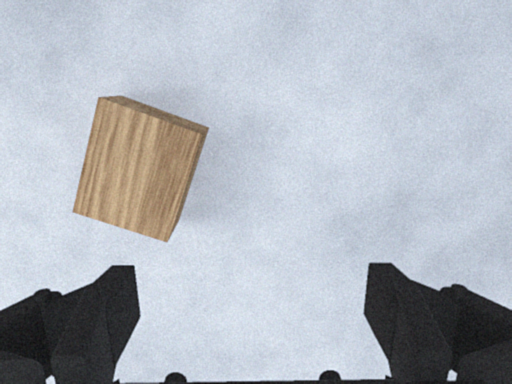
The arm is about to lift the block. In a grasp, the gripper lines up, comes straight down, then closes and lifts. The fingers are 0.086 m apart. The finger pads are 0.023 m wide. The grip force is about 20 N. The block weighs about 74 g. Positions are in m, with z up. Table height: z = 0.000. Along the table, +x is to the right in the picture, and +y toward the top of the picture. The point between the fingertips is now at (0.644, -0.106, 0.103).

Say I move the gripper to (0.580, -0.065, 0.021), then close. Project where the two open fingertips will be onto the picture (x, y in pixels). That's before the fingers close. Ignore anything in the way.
(63, 145) and (214, 144)

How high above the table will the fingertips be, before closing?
0.021 m

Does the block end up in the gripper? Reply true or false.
true
